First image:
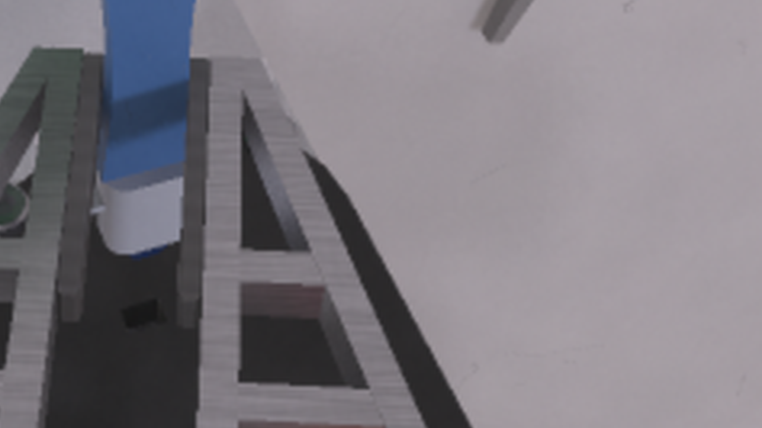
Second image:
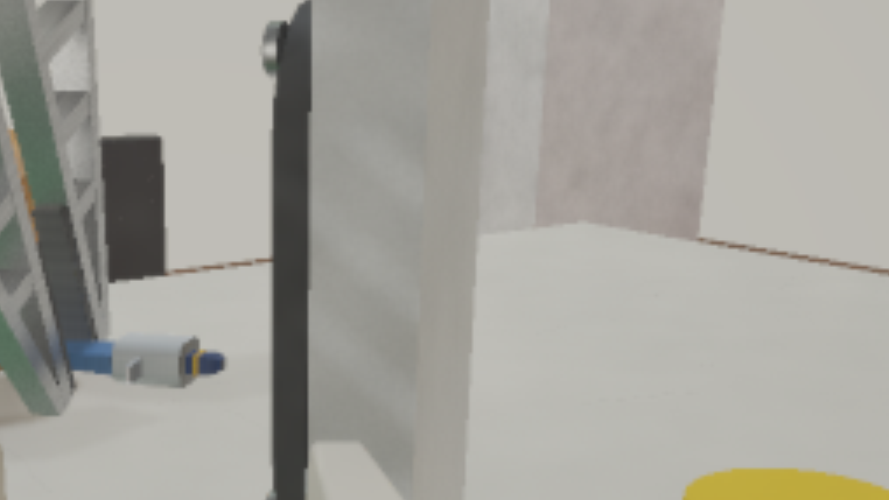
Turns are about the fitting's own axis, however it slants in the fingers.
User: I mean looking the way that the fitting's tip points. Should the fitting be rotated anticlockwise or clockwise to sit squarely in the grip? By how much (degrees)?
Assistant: 22 degrees clockwise
